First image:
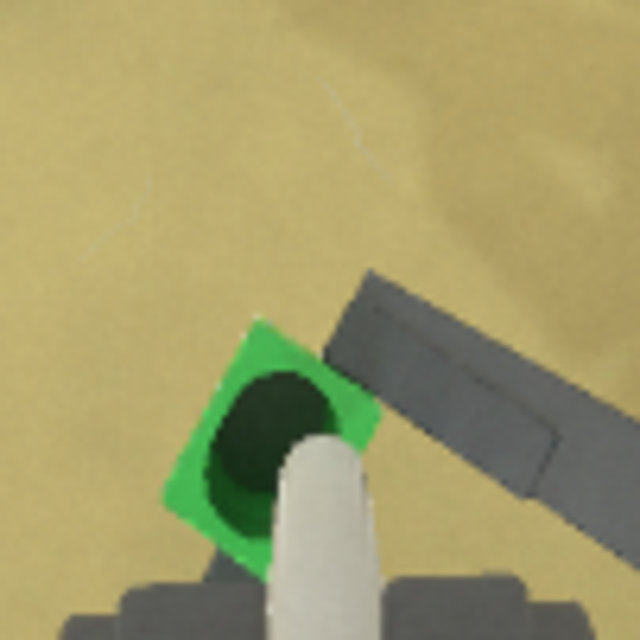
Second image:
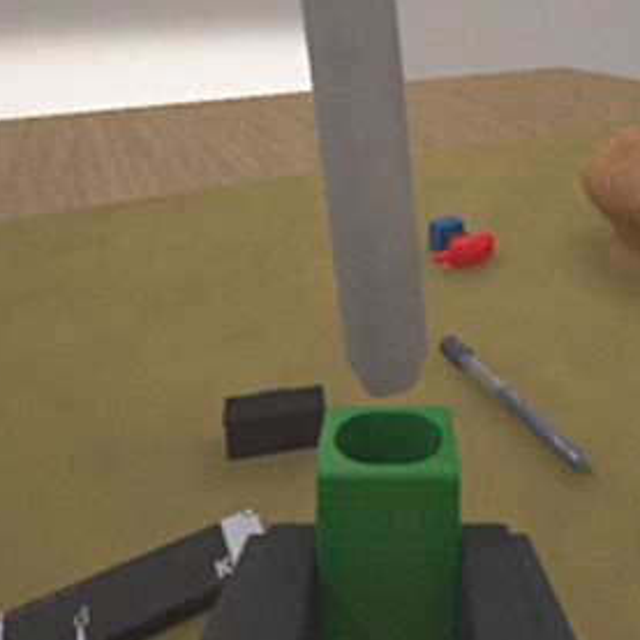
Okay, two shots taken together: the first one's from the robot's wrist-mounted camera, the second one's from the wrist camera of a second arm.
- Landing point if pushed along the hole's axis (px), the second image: x=391, y=460

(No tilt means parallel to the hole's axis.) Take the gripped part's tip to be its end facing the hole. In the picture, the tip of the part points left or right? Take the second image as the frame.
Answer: right

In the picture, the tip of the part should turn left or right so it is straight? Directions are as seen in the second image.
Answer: left

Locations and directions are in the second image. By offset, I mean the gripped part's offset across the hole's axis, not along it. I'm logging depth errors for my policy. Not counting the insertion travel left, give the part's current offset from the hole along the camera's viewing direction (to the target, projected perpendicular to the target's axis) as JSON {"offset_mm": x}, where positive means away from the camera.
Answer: {"offset_mm": -4}

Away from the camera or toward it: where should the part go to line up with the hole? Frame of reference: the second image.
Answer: Away from it

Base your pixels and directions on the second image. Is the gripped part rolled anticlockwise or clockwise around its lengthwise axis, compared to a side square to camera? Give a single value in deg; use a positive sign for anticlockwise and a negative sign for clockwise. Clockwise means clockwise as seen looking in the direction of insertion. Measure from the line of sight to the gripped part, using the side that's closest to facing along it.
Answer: +18.3

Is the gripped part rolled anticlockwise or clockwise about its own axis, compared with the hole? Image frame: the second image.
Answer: Anticlockwise
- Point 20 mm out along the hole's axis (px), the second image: x=388, y=271
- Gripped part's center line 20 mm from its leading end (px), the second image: x=371, y=205
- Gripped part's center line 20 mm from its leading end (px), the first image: x=322, y=562
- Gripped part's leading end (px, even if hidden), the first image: x=320, y=492
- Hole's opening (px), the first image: x=272, y=454
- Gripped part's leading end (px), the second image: x=391, y=384

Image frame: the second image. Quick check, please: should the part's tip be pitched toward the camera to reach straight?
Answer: Yes
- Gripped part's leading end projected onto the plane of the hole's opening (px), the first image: x=316, y=480
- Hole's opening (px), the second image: x=388, y=436

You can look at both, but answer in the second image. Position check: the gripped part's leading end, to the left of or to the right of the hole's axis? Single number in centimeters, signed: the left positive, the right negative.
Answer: 0.0
